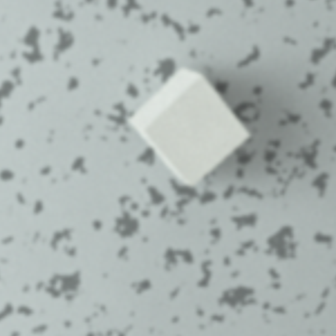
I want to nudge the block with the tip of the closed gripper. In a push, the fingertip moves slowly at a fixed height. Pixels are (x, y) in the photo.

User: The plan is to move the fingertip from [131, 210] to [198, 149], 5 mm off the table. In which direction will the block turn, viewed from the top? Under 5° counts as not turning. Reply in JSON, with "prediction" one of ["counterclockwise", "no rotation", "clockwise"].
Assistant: {"prediction": "counterclockwise"}
